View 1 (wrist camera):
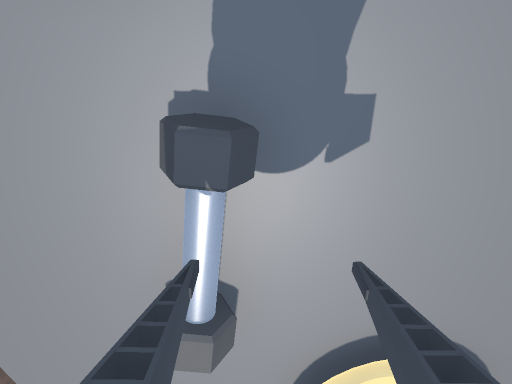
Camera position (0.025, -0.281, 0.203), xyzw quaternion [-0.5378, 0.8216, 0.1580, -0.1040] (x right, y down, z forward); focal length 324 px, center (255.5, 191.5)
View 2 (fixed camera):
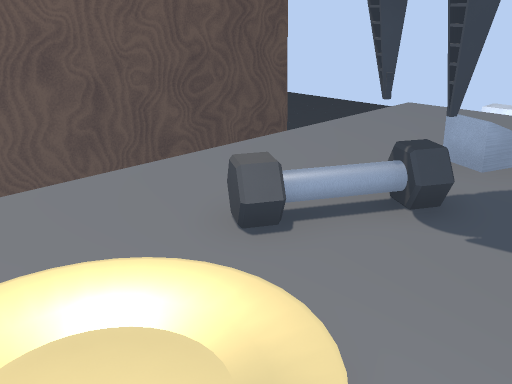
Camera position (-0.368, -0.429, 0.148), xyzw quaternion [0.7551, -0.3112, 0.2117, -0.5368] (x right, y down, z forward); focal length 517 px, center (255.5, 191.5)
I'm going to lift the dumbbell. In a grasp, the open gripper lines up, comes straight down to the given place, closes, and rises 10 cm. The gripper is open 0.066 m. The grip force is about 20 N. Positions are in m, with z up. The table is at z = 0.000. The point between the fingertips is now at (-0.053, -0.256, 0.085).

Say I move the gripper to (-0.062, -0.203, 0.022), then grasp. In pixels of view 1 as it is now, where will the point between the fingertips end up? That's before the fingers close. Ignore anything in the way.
(199, 247)

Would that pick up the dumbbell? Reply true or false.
true
